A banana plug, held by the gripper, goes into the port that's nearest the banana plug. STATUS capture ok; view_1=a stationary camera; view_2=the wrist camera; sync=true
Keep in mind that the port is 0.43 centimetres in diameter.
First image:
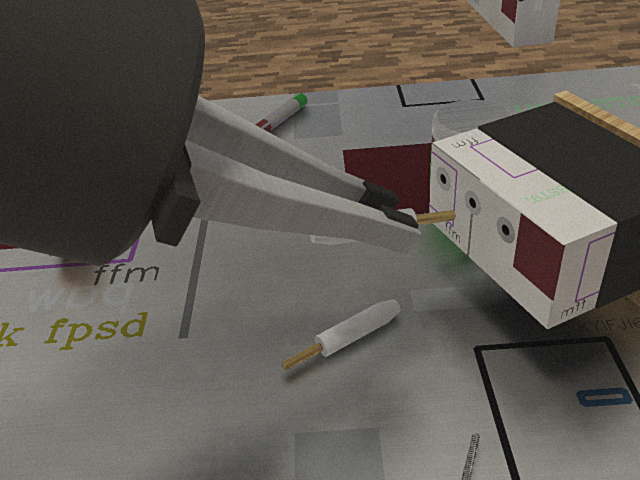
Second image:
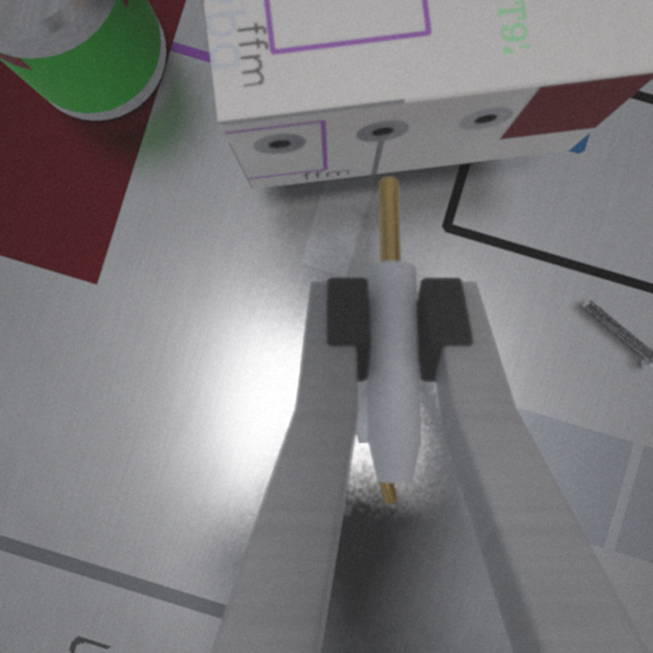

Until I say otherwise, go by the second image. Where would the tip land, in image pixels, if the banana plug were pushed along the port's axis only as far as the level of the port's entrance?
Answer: (383, 135)
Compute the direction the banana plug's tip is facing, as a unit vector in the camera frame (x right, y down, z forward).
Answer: [0.00, -0.98, 0.18]
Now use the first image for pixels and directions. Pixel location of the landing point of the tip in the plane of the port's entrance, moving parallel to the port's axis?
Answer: (472, 208)
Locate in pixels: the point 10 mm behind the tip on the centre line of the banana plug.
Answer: (430, 218)
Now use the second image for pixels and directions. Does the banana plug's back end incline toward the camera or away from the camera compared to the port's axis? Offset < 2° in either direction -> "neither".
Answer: toward
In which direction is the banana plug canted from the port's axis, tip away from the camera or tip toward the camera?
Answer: away
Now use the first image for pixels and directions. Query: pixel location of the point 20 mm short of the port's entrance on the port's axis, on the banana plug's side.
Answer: (428, 219)
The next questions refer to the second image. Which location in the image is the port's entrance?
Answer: (382, 131)
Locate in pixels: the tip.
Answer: (388, 179)
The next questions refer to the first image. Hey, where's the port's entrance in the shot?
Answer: (472, 202)
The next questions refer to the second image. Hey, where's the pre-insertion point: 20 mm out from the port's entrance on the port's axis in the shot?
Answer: (395, 234)
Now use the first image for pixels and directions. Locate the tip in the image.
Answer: (453, 215)
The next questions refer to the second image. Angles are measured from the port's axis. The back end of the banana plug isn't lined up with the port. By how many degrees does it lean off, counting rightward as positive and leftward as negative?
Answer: -5.5°
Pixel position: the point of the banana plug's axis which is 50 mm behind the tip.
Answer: (394, 441)
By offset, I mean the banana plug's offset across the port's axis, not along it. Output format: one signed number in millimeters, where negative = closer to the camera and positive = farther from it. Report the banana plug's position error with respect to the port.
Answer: 2.3
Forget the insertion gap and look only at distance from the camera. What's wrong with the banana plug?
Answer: Too far from the camera.
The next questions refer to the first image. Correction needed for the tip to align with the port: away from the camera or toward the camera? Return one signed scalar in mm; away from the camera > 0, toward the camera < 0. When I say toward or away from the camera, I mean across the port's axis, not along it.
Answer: -1.3
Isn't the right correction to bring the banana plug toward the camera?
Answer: Yes
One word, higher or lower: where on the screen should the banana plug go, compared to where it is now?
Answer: higher
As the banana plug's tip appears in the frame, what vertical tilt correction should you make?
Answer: Tip tilted up
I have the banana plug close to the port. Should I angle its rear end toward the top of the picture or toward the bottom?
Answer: Bottom
